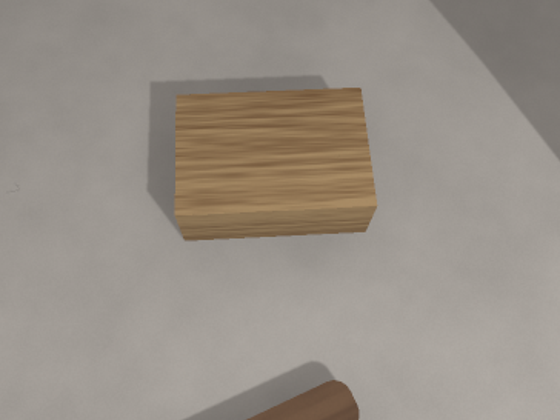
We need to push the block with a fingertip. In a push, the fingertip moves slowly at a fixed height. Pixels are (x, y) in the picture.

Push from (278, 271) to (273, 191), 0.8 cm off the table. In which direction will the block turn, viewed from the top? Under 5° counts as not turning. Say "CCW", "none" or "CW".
none
